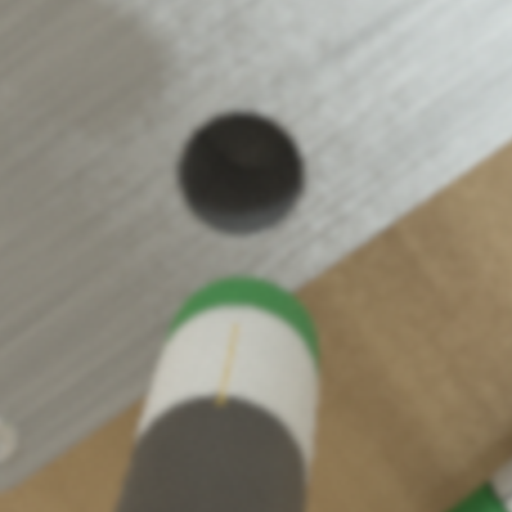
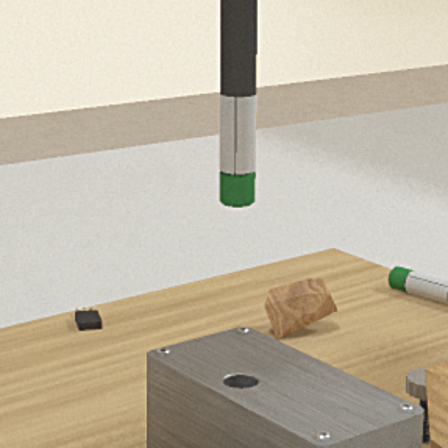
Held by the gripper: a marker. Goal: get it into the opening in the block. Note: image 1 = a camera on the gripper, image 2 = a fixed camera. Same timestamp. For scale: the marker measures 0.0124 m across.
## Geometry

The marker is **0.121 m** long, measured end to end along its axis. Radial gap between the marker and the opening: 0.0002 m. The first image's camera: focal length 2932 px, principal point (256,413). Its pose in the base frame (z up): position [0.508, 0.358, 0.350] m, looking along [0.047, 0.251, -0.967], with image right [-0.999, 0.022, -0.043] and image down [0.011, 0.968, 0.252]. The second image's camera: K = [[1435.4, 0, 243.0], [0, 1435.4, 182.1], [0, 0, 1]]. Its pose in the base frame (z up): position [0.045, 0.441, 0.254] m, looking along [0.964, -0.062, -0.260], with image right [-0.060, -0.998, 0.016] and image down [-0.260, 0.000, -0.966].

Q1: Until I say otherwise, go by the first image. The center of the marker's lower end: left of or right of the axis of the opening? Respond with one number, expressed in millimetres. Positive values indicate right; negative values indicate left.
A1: 3
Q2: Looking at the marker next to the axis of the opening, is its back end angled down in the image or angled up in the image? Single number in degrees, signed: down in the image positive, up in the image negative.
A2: 0.4
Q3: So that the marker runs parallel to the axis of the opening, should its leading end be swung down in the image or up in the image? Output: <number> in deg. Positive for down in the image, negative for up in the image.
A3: 0.4
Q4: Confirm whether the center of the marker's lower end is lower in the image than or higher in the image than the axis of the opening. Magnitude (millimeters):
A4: Lower, 2 mm
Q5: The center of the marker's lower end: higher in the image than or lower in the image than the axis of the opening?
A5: Lower
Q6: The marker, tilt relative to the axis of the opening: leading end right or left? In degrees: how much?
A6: Left, 0.1°
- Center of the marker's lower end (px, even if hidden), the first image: (243,348)
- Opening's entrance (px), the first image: (241,175)
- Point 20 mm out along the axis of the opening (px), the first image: (231,211)
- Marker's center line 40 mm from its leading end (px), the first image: (216,487)
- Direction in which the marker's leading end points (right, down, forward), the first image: [0.04, -0.26, 0.97]
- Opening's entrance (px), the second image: (240,380)
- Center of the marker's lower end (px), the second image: (237,203)
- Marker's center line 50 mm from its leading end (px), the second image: (238,59)
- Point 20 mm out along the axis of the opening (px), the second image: (241,328)
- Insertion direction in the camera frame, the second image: [-0.02, 0.97, 0.26]
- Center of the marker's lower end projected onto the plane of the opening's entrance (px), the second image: (234,384)
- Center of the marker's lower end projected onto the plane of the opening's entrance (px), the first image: (274,197)
